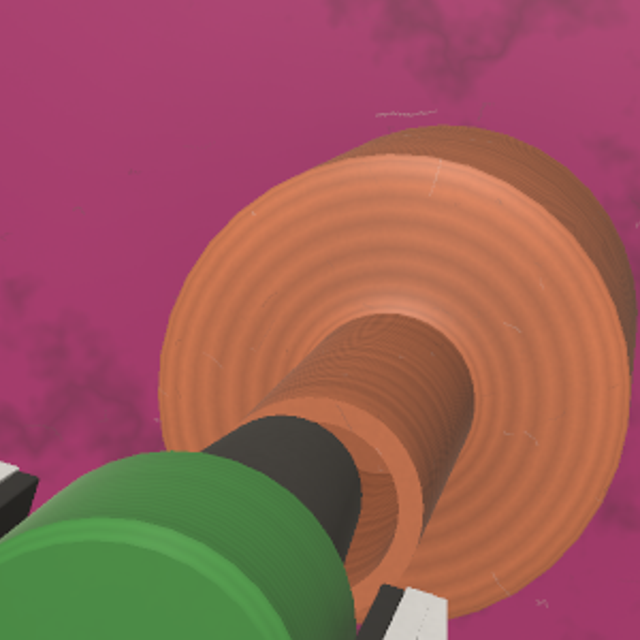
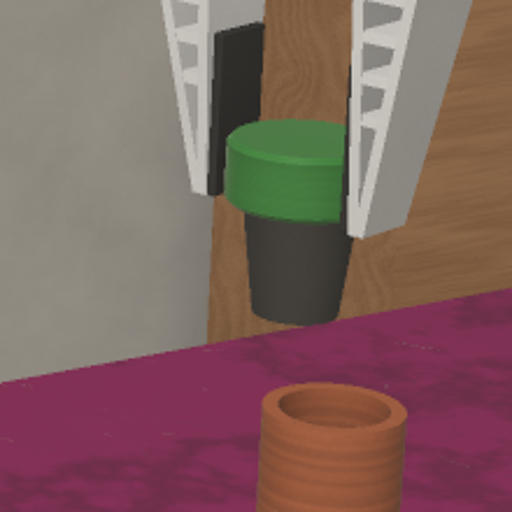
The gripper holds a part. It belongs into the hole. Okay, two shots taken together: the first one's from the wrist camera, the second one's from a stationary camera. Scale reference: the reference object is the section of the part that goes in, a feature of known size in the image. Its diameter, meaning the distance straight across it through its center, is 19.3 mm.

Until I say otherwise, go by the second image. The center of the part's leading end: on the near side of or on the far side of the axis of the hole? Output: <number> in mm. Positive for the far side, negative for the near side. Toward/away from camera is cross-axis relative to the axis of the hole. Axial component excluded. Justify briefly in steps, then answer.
The second image: tip at (294, 311), hole at (334, 407)
The first image: tip at (281, 495), hole at (310, 509)
Let g be the gap along the axis, d the offset away from the second image's camera, and s the offset to the right in the second image
s ≈ -7.9 mm
In the second image it looks 16.6 mm out along the axis: 0.94 g + 0.35 d = 16.6
In the first image it looks -3.0 mm across the axis (right is positive): 0.8 d - 0.6 s = -3.0
Solving: g = 21.3 mm, d = -9.7 mm
=> -9.7
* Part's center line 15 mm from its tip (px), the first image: (211, 585)
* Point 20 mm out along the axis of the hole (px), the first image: (239, 611)
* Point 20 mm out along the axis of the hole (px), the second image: (340, 304)
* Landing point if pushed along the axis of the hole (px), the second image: (288, 422)
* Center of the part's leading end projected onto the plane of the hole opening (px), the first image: (349, 408)
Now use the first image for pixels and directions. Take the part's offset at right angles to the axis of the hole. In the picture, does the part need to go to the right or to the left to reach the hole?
It needs to go to the left.
